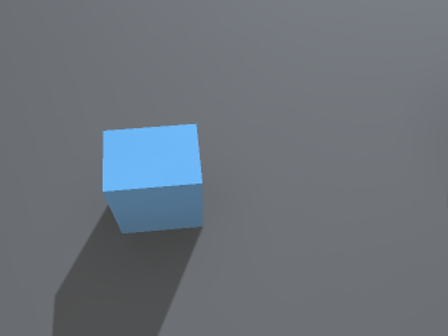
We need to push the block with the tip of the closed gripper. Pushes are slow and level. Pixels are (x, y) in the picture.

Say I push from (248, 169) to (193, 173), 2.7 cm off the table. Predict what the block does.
It slides along with almost no turn.
